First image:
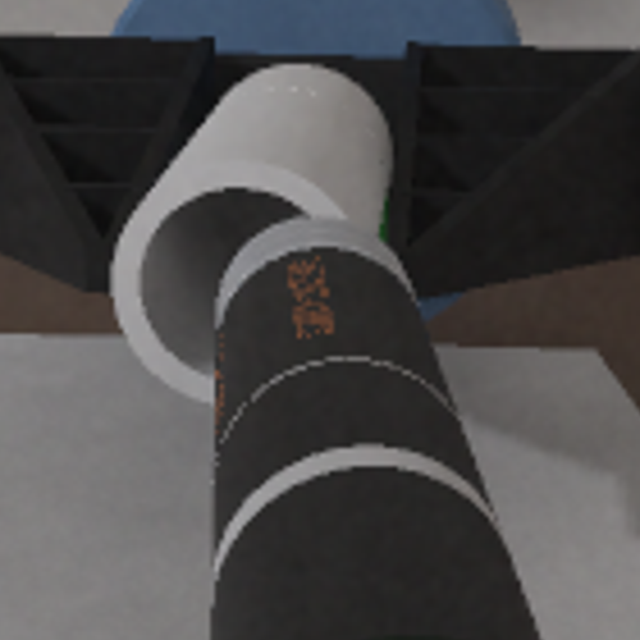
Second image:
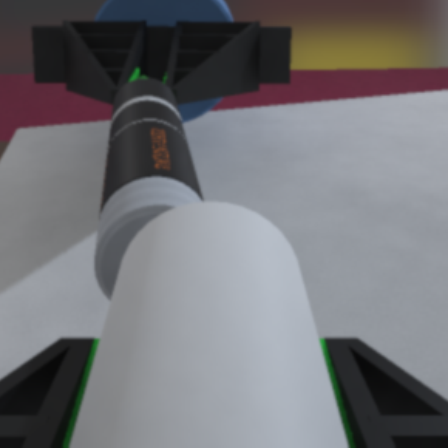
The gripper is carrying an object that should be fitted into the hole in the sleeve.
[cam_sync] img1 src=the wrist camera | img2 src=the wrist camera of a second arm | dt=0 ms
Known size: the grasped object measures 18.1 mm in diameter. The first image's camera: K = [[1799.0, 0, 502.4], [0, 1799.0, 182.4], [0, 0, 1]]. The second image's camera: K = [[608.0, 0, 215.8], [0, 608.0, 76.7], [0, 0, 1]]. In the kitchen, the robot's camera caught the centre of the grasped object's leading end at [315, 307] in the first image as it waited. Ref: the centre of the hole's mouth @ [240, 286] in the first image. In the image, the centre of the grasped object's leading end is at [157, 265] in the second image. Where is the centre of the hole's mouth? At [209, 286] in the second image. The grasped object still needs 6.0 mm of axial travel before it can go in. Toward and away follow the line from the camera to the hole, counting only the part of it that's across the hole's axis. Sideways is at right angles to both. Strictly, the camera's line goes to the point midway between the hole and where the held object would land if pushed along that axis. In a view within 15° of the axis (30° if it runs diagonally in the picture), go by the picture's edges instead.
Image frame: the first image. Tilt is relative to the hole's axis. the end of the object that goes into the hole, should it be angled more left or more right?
right
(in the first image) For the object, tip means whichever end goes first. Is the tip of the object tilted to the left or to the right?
The tip is tilted to the left.
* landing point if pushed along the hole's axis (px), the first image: [320, 290]
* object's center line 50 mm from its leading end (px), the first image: [350, 515]
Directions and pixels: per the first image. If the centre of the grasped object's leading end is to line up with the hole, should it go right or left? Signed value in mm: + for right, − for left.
-7.3
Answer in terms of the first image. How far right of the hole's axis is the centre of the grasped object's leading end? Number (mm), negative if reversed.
7.3
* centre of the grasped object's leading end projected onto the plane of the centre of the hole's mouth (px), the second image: [153, 288]
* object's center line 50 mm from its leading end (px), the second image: [148, 151]
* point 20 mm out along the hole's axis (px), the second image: [210, 221]
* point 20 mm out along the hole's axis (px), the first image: [212, 348]
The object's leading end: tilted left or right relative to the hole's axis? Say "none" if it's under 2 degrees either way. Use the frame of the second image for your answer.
right
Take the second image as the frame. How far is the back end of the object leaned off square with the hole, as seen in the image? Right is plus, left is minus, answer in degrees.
-7°
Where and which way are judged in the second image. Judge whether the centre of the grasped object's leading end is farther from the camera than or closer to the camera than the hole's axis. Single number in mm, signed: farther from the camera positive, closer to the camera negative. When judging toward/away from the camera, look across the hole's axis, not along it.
0.9
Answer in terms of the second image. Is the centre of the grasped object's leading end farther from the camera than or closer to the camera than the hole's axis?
farther
